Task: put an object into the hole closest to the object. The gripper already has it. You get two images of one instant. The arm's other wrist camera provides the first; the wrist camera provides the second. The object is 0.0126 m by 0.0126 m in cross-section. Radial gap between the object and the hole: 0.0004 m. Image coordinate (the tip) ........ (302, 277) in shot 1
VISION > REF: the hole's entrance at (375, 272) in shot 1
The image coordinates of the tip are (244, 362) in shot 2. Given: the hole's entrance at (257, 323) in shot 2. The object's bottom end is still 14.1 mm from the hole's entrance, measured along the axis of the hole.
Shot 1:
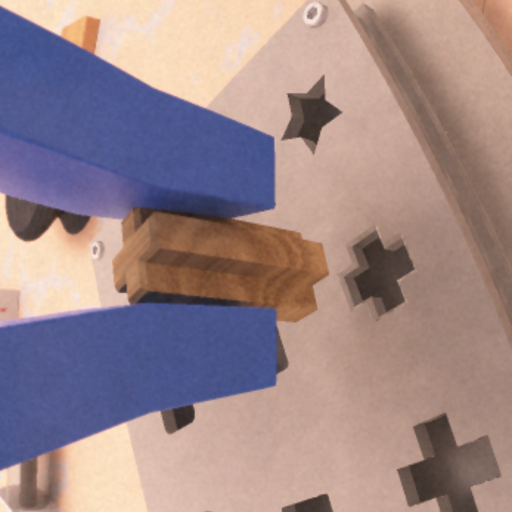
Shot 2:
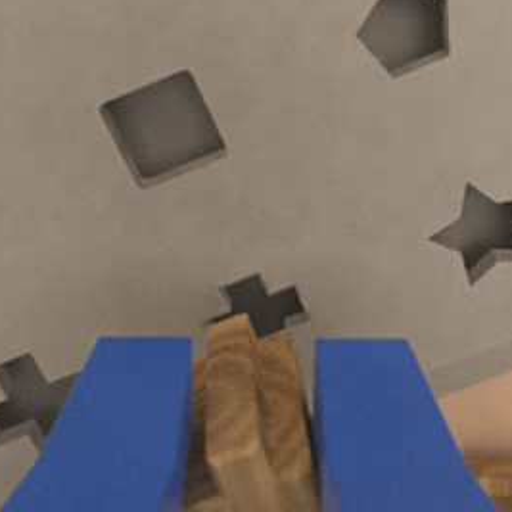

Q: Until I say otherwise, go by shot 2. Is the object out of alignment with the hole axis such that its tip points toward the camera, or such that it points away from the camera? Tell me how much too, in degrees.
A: 7° away

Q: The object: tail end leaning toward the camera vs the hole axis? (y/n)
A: Yes

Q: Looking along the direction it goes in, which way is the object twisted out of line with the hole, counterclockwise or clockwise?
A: It's twisted 4° clockwise out of line.

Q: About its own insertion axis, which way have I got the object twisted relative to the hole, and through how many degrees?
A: Clockwise, through 4 degrees.

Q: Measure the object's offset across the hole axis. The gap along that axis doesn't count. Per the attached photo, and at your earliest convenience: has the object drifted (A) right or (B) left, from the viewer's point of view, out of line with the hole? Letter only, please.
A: B

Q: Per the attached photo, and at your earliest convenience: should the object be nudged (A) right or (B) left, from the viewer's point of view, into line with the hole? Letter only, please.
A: A

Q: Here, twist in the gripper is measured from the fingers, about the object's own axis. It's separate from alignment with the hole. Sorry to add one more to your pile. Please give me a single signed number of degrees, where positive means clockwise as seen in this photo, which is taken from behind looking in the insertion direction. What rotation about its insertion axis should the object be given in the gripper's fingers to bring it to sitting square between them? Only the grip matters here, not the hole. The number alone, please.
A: 20

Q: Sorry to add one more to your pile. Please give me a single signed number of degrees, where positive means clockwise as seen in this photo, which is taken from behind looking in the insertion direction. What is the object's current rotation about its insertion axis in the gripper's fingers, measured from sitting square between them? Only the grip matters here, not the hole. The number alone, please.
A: -20

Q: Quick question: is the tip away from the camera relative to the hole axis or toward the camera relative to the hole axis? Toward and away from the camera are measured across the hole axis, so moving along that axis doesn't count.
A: Toward

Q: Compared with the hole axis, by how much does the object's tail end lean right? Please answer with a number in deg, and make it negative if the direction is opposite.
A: +3

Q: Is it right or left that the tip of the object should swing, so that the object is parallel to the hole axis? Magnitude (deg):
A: 3° right
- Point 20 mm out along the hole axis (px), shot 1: (291, 260)
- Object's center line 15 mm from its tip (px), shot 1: (218, 265)
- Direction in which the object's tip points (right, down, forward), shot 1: [0.83, 0.06, 0.55]
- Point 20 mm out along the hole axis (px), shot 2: (257, 418)
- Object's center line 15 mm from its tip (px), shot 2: (249, 431)
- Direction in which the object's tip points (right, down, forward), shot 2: [-0.08, -0.13, 0.99]
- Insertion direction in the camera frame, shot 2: [-0.02, -0.25, 0.97]
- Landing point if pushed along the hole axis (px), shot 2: (245, 301)
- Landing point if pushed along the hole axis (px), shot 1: (359, 284)

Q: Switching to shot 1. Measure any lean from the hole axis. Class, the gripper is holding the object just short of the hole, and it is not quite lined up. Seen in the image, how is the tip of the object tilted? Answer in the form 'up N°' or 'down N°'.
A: down 2°

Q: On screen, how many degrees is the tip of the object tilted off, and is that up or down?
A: 2°, down
